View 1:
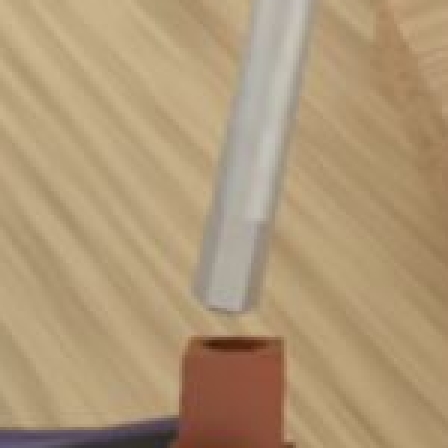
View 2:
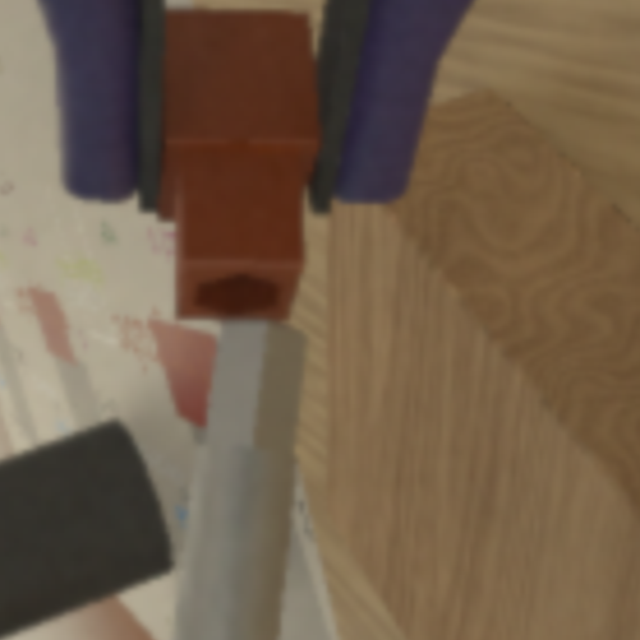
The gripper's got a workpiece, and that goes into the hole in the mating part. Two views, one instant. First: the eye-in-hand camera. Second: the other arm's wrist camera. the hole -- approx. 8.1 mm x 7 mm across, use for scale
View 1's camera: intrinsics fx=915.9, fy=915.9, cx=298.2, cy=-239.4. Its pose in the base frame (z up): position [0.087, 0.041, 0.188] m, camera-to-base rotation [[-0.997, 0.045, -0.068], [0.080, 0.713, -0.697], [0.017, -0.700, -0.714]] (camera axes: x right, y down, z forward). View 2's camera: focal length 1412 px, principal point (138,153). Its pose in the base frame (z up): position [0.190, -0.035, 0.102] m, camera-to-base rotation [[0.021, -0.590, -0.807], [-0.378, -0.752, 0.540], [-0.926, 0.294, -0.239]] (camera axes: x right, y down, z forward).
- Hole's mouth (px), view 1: (235,344)
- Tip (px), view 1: (223,303)
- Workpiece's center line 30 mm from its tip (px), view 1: (277,33)
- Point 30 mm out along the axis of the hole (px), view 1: (245,59)
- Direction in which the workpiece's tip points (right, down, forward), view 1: [-0.20, 0.95, -0.24]
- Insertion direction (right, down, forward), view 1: [-0.01, 0.93, -0.38]
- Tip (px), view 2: (262,329)
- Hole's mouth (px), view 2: (238,295)
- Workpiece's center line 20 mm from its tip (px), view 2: (231,590)
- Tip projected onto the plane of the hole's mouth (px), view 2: (261,287)
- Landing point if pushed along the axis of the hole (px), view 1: (222,341)

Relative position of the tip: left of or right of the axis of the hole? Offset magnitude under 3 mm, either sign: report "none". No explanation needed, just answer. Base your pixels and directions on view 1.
none

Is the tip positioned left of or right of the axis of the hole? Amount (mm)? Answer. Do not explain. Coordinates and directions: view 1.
Left, 1.4 mm

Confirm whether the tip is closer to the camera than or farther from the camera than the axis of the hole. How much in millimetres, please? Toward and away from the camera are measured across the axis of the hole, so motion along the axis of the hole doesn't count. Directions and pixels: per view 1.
Farther, 1.8 mm

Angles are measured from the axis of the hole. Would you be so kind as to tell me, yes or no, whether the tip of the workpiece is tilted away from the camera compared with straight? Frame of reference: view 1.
Yes

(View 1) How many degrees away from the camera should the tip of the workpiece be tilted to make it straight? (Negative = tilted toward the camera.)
-8°

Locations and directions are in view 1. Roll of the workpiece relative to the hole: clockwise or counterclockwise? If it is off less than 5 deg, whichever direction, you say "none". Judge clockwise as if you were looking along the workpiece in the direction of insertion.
none
